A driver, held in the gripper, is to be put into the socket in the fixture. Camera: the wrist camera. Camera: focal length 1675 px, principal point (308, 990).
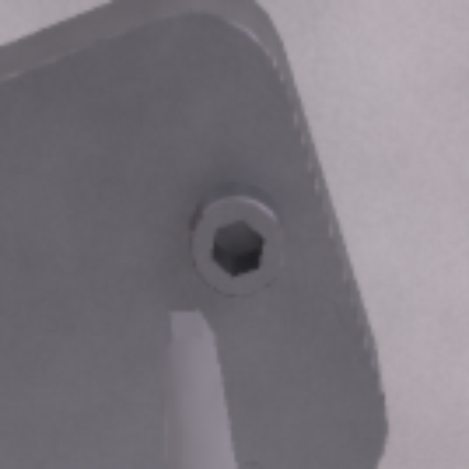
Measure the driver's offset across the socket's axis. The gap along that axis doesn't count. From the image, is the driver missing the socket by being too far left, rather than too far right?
Yes
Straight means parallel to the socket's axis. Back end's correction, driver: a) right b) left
b
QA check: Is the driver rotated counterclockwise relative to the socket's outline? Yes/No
No
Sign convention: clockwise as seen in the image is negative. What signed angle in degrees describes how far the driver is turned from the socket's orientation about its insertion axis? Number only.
-18
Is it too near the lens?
No
